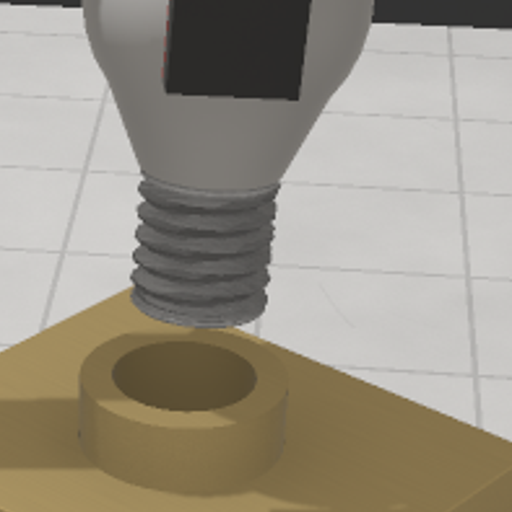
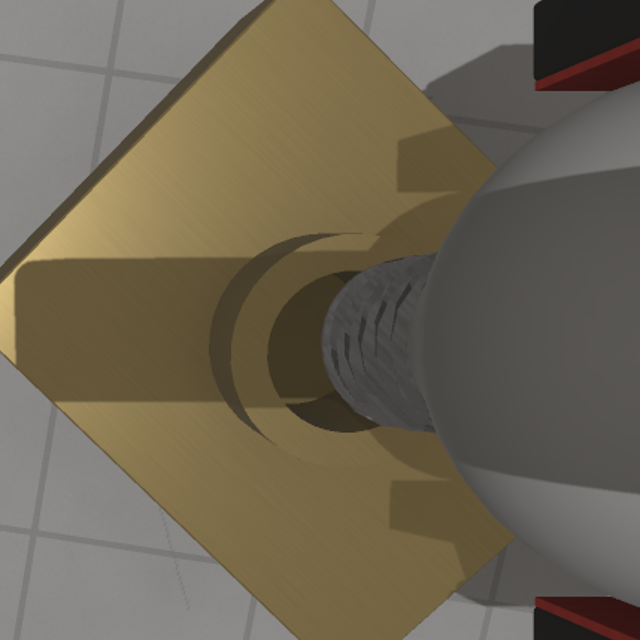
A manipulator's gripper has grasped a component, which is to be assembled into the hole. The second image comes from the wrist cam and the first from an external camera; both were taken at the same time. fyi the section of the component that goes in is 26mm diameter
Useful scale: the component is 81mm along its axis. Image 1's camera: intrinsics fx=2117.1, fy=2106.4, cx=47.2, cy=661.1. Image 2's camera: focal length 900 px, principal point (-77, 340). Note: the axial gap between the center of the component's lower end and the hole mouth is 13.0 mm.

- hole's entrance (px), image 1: (184, 375)
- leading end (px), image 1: (197, 305)
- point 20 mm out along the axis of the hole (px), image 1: (189, 278)
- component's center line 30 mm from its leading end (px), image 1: (212, 145)
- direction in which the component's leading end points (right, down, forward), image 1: [-0.06, 0.86, 0.50]
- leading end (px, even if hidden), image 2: (401, 342)
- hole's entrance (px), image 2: (350, 352)
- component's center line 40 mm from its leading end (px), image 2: (601, 343)
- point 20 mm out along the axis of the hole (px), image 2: (408, 370)
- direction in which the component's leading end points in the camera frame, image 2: [0.00, 0.00, 1.00]
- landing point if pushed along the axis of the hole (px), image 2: (364, 333)
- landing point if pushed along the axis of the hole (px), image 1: (194, 367)
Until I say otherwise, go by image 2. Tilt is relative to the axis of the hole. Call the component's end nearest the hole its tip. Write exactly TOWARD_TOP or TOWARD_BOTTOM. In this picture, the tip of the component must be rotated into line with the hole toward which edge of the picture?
TOWARD_TOP
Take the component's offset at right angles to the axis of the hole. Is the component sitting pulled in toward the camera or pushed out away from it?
Pushed out away from the camera, 1.1 mm.
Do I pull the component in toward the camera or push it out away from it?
Pull it in toward the camera, 1.1 mm.
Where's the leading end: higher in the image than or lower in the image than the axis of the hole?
higher
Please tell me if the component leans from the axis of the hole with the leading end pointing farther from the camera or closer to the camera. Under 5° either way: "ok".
ok
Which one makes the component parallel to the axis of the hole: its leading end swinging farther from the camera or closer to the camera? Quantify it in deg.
farther, 1°
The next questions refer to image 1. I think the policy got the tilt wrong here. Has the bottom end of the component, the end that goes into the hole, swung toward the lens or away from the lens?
toward
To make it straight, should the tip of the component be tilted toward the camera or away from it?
The tip should be tilted 7° away from the camera.
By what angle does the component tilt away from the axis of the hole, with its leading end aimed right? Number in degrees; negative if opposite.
-2
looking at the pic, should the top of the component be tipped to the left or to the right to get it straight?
left
